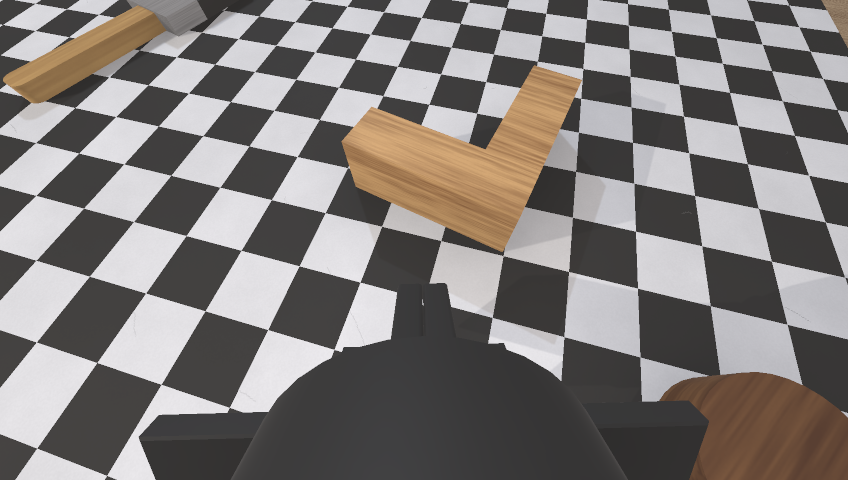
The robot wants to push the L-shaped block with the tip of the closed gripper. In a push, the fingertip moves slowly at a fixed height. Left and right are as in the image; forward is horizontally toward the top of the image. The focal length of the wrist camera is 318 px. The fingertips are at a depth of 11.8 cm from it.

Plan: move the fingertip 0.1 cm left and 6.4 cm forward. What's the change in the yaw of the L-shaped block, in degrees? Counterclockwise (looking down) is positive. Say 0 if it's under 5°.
-17
